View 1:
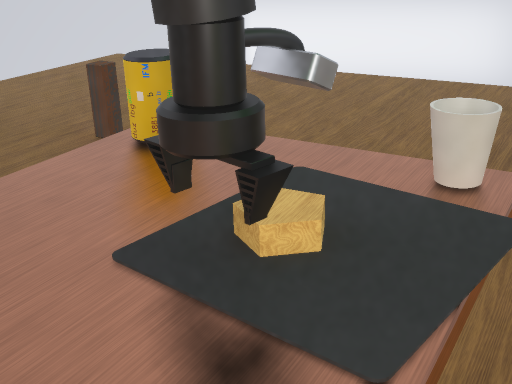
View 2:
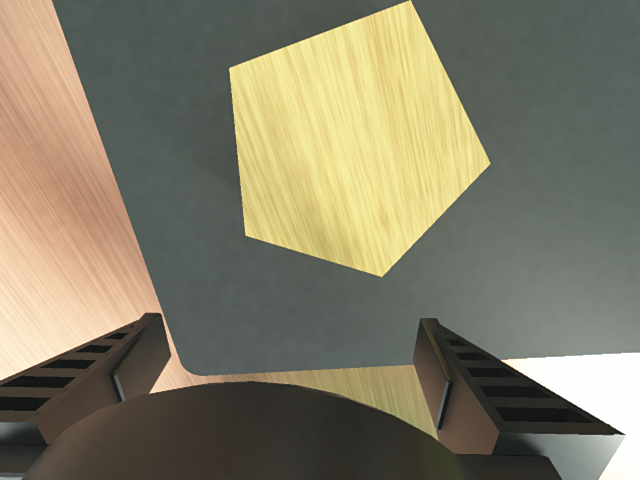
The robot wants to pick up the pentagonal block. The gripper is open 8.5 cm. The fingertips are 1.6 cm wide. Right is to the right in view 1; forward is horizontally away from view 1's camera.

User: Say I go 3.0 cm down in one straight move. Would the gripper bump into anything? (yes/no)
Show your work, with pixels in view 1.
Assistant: Path of the gripper's tip: [216, 204] to [218, 237]
Height above the table: 4.3 cm to 1.3 cm
Nothing is in the way.
Answer: no
